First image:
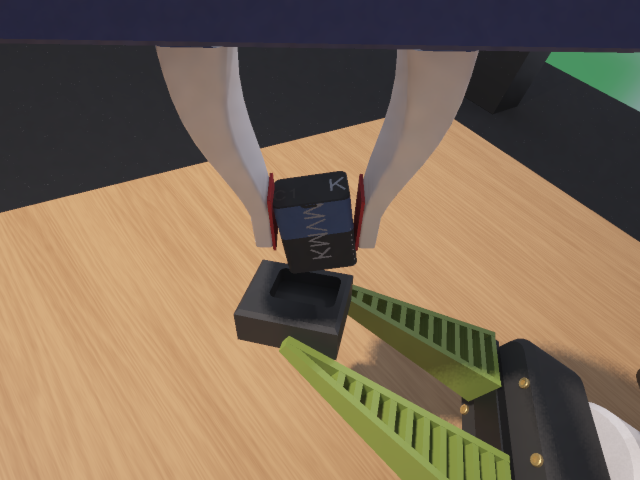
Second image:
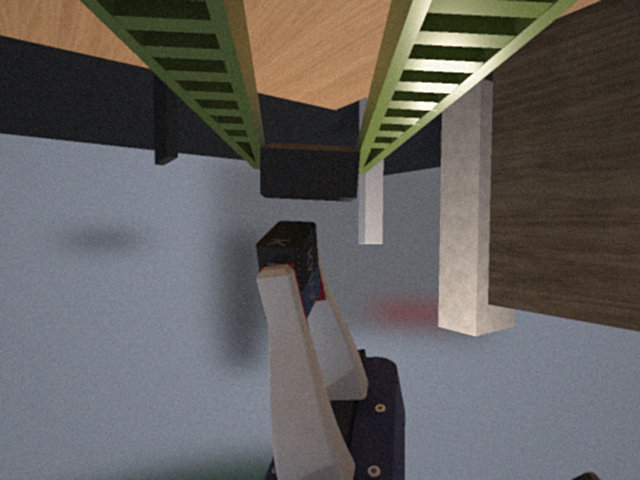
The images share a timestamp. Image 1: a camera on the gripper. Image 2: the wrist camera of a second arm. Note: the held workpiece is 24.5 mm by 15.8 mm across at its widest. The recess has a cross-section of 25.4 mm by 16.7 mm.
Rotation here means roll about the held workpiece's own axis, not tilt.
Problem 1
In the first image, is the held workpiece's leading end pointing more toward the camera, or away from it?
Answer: away
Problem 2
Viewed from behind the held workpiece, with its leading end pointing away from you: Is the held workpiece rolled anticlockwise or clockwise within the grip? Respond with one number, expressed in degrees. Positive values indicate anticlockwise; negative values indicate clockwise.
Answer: 3
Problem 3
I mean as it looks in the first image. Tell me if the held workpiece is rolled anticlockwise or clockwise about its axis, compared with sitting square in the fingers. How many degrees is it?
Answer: 3 deg anticlockwise
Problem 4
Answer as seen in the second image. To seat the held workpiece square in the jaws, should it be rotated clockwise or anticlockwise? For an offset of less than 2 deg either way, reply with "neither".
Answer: anticlockwise
